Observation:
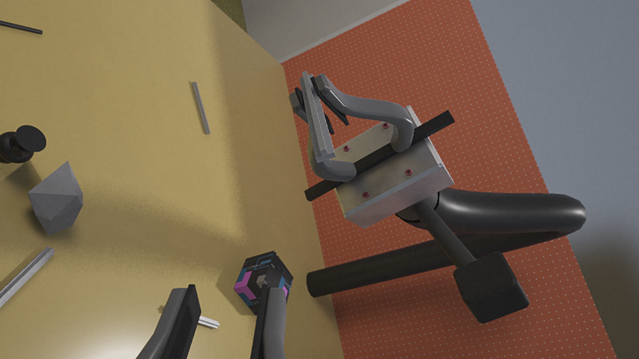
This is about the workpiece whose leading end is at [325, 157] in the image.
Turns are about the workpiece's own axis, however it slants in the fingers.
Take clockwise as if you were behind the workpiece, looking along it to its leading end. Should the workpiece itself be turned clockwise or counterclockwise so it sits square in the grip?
clockwise
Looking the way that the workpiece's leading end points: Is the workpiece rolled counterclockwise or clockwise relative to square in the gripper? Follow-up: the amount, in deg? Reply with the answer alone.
counterclockwise, 16 deg
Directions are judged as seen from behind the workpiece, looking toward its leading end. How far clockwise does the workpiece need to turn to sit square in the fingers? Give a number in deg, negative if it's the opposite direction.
16
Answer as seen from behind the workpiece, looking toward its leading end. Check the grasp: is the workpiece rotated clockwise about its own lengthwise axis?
no
